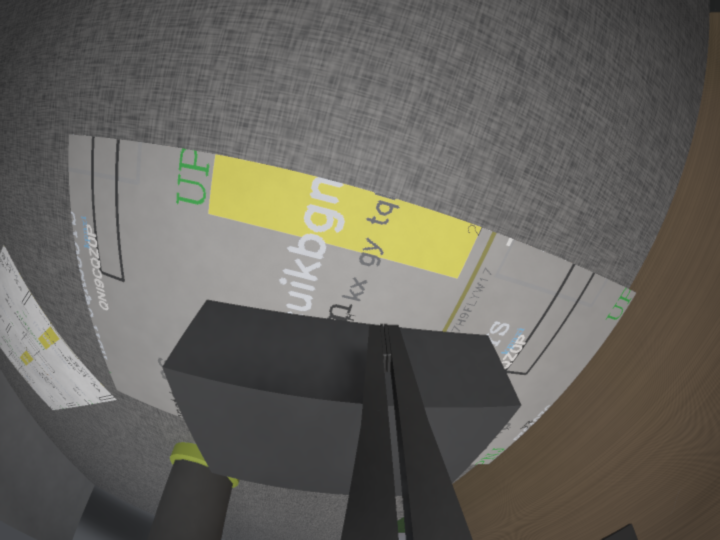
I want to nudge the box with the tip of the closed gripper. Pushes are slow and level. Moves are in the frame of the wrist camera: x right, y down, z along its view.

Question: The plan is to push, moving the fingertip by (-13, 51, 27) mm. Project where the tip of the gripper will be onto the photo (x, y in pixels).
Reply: (353, 414)

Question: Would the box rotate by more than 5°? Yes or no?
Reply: No

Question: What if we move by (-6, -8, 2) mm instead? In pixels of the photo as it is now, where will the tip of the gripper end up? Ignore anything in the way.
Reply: (367, 312)

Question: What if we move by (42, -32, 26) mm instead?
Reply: (462, 256)

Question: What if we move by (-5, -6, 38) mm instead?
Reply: (368, 306)
